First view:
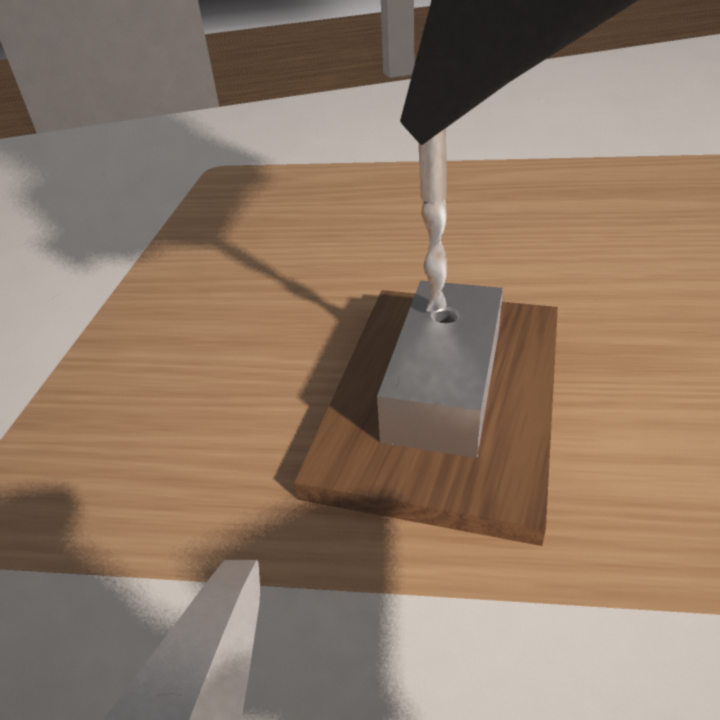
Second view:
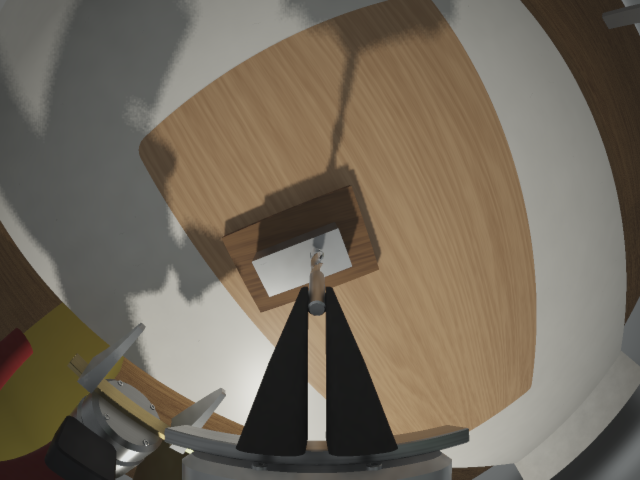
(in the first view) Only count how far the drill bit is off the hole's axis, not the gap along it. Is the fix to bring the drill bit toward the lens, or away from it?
Toward the lens, 1.4 mm.

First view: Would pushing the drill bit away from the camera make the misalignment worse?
Yes

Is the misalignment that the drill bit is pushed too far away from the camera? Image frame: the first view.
Yes

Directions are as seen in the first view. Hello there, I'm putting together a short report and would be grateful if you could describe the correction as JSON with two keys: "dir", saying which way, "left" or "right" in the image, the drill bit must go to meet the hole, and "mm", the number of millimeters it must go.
{"dir": "right", "mm": 2.8}

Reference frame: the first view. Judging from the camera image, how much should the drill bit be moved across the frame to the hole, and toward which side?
2.8 mm toward the right

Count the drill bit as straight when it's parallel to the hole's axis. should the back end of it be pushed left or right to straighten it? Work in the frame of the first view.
right

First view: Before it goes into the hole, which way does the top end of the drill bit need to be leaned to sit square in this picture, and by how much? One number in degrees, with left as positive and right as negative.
-2°

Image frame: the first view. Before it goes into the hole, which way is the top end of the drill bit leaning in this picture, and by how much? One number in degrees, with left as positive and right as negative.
2°

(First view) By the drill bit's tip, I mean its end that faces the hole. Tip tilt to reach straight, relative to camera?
3° toward the camera.

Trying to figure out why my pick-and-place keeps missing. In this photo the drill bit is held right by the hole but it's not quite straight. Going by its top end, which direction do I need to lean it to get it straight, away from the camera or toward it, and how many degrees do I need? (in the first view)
Away from the camera, 3°

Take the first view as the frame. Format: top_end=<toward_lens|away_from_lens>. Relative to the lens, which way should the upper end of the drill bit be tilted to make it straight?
top_end=away_from_lens
